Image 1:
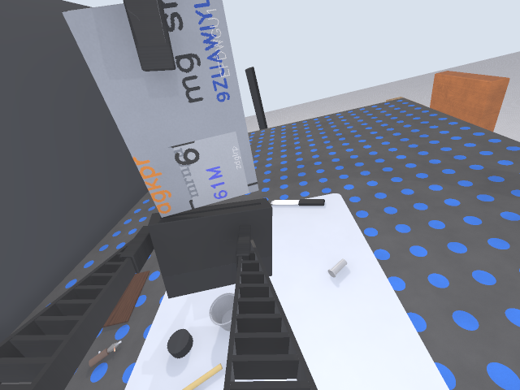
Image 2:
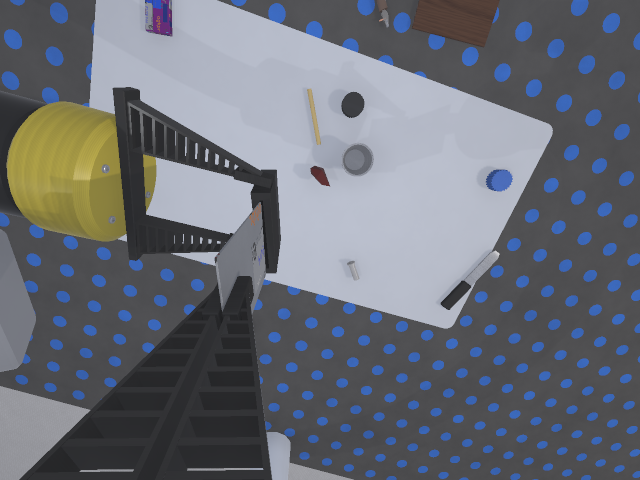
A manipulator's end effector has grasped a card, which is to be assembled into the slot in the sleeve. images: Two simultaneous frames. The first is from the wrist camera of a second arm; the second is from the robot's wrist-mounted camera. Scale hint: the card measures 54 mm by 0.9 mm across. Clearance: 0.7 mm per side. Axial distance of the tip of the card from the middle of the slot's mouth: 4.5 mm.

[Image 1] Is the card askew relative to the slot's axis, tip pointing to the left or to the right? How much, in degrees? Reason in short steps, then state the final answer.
Tip at x=211, y=203
50 mm back along its center line: x=180, y=107
If it were straight, that would be at x=199, y=105
The difference has a component of 18.9 px to the left
At about 2.35 px/mm, that's 18.9 / 2.35 = 8.0 mm
Its tail end leans asin(8.0 / 50) = 9° that way, so its tip points to the right
=> Right, 9 deg

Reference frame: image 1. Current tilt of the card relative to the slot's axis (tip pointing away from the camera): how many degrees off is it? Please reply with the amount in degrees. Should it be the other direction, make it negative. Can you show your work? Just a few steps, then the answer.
If it were straight, the card would be seen about 63° from end-on
It's seen about 61° from end-on
Its tail end leans 63 - 61 = 2° nearer to the camera, so its tip points further from the camera
=> 2

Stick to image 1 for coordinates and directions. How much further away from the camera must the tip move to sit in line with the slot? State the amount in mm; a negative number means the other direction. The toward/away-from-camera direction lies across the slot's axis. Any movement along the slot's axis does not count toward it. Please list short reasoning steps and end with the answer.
Image 1: tip at x=211, y=203, slot at x=213, y=210
Image 2: tip at x=263, y=240, slot at x=264, y=237
Let g be the gap along the axis, d the offset away from image 1's camera, and s the offset to the right in image 1
s ≈ -0.1 mm
In image 1 it looks 3.7 mm out along the axis: 0.88 g + 0.48 d = 3.7
In image 2 it looks -0.6 mm across the axis (right is positive): 0.96 d + 0.27 s = -0.6
Solving: g = 4.5 mm, d = -0.6 mm
=> 0.6
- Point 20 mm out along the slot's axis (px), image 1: x=208, y=176
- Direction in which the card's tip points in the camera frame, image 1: [0.16, 0.85, 0.50]
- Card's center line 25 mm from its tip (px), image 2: x=255, y=255
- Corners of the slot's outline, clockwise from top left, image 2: x=259, y=200, x=262, y=200, x=269, y=268, x=266, y=268
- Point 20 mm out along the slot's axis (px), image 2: x=260, y=252
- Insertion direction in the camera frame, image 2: [-0.06, -0.51, 0.86]
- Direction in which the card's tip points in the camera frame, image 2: [-0.02, -0.37, 0.93]
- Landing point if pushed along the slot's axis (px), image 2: x=263, y=236
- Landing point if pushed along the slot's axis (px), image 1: x=212, y=210

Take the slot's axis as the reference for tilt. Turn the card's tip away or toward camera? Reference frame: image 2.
toward

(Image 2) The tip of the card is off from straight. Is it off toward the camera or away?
away

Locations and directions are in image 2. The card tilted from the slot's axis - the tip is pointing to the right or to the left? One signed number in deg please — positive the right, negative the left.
5
